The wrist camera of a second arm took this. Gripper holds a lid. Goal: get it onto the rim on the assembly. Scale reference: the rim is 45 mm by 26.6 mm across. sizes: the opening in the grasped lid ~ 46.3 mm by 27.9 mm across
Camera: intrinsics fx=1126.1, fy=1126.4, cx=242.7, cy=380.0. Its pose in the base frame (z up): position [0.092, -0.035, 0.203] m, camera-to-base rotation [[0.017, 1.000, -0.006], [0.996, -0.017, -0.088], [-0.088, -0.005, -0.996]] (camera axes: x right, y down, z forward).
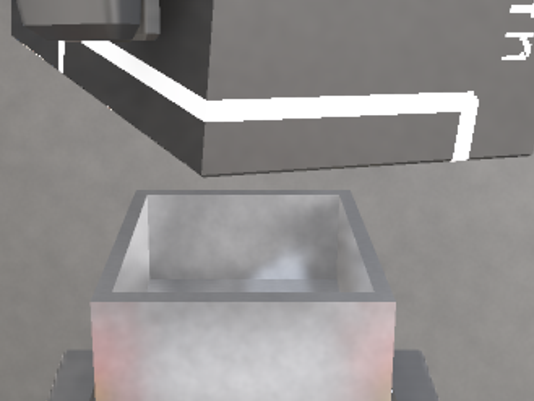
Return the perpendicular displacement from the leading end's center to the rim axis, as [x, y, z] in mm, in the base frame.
[-1.1, -0.1, -2.7]
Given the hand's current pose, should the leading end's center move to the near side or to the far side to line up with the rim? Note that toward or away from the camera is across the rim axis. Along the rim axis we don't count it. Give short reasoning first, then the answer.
Leading end at (242, 90), rim at (243, 236)
Gap along the axis ≈ 15.4 mm
Pushed straight on, it lands at (242, 243)
Its miss has a component of 7.3 px to the near side
Scale that way ≈ 2.46 px/mm
Offset = 7.3 / 2.46 = 3.0 mm
Answer: far side
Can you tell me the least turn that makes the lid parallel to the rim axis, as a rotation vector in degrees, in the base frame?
[2, -5, 5]
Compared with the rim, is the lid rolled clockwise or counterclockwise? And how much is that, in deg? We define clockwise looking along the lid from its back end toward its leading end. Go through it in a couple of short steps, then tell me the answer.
Across its leading end, its midline runs from (88, 95) to (378, 86)
Matched to the rim, that would run from (80, 76) to (402, 104)
So it's rolled about 27° counterclockwise
Answer: counterclockwise, 27 degrees
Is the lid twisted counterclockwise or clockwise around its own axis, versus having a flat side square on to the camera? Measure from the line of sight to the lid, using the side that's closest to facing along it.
counterclockwise
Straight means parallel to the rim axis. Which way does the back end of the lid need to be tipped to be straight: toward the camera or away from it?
The back end needs to be tipped away from the camera.
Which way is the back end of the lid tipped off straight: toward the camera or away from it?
The back end is tipped toward the camera.
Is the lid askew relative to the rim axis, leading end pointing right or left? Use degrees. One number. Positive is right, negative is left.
-5
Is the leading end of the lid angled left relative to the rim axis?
yes
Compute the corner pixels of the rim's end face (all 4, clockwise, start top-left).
(136, 190), (350, 190), (396, 301), (90, 301)
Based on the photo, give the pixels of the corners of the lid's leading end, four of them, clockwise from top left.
(11, 38), (267, 36), (532, 157), (201, 179)
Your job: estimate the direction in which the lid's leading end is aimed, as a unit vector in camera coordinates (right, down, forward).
[-0.09, 0.88, 0.46]
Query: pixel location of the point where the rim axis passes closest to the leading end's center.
(243, 86)
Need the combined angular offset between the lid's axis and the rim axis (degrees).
7 degrees
